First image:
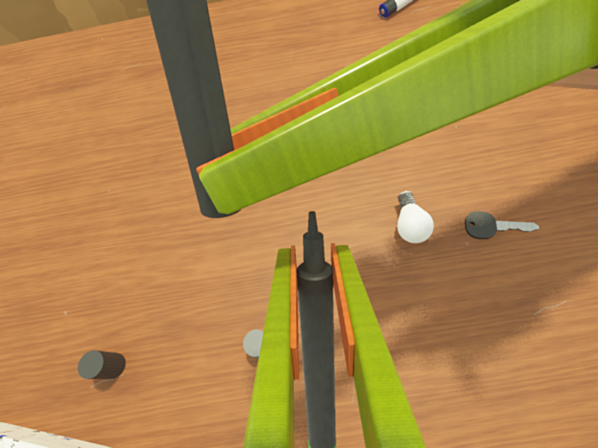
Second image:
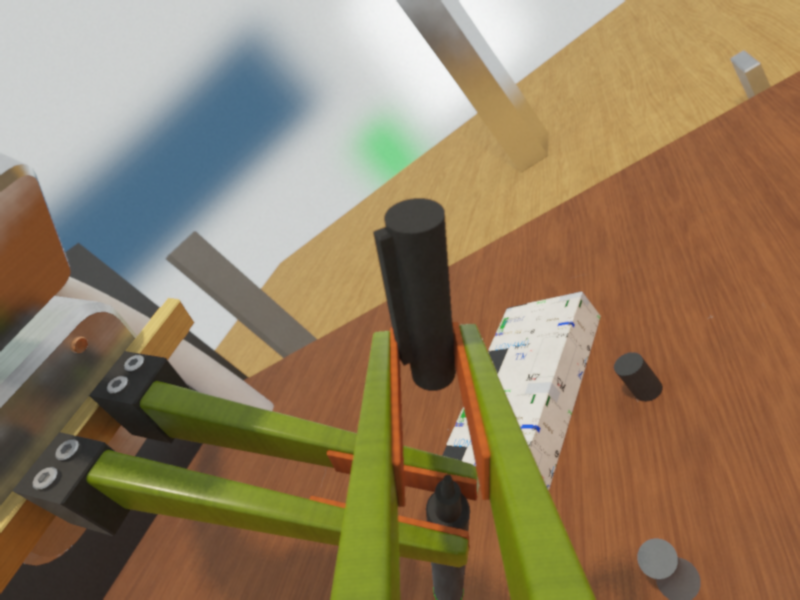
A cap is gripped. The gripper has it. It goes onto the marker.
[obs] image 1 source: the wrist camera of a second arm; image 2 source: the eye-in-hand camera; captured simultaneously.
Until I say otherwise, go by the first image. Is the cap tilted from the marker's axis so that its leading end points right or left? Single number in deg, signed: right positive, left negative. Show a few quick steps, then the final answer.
Leading end at (222, 208)
30 mm back along its center line: (195, 82)
If it were straight, that would be at (201, 81)
The difference has a component of 5.6 px left
At about 4.78 px/mm, that's 5.6 / 4.78 = 1.2 mm
Its back end leans asin(1.2 / 30) = 2° that way, so its leading end points right
=> 2

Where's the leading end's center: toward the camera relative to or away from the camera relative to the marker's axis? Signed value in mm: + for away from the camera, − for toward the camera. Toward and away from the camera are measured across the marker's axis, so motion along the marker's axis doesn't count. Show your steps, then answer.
The first image: leading end at (222, 208), marker at (312, 212)
The second image: leading end at (433, 373), marker at (447, 478)
Let g be the gap along the axis, d the offset away from the first image's camera, and s the offset to the right in the first image
s ≈ -23.4 mm
In the first image it looks 2.0 mm out along the axis: 0.91 g + 0.41 d + 0.05 s = 2.0
In the second image it looks -3.3 mm across the axis (right is positive): 1.0 d - 0.09 s = -3.3
Solving: g = 5.9 mm, d = -5.4 mm
=> -5.4

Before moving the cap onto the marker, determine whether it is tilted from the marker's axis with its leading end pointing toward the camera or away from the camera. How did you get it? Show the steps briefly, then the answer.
If it were straight, the cap would be seen about 67° from end-on
It's seen about 65° from end-on
Its back end leans 67 - 65 = 2° toward the camera, so its leading end points away from the camera
=> away

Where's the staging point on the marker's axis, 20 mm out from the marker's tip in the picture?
(308, 141)

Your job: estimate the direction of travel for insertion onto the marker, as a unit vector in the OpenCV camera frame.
[0.05, 0.90, 0.44]

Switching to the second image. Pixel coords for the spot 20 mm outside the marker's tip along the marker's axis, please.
(447, 436)

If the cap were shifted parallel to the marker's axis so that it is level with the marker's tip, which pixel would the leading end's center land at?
(434, 386)

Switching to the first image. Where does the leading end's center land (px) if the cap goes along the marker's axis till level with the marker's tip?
(226, 229)

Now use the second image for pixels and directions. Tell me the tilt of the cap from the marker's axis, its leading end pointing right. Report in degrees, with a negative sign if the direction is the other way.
3

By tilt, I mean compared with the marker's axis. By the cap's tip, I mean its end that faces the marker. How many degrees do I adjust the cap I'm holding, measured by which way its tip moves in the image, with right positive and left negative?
-3°

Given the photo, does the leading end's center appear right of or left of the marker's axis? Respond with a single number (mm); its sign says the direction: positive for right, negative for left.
-2.6
